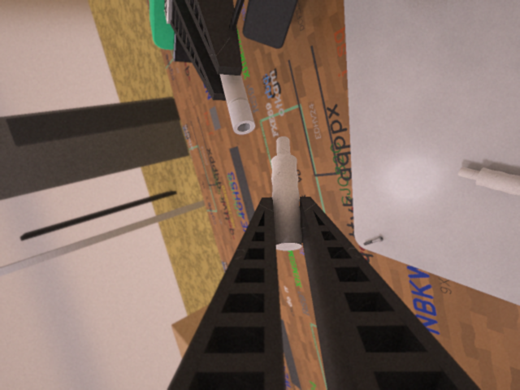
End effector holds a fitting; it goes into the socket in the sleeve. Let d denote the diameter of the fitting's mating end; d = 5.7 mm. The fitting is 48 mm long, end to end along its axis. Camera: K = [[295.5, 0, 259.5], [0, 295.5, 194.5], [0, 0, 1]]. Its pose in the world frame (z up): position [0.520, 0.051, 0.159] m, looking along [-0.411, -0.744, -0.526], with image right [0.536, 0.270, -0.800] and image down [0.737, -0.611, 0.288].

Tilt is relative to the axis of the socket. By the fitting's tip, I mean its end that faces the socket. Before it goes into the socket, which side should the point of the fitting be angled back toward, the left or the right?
It should be angled back toward the left.
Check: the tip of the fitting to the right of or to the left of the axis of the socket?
right
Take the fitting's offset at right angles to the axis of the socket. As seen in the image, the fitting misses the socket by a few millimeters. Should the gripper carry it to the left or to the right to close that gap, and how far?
To the left, 15 mm
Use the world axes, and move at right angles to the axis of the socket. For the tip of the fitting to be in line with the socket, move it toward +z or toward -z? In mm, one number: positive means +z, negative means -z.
13
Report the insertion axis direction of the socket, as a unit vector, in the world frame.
[-0.94, 0.20, -0.27]
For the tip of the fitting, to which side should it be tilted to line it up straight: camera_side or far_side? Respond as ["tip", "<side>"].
["tip", "camera_side"]
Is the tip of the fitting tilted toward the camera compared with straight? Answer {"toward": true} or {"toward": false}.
{"toward": false}
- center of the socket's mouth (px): [244, 127]
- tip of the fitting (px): [282, 140]
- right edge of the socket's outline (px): [250, 125]
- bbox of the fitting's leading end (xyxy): [276, 136, 289, 144]
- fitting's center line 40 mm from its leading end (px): [287, 225]
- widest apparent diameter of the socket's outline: 13 px
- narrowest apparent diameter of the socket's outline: 8 px
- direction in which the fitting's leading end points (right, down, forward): [-0.01, -0.90, 0.44]
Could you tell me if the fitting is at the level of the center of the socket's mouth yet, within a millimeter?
no
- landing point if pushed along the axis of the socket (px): [276, 120]
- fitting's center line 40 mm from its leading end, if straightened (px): [309, 225]
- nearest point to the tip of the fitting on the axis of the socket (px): [249, 147]
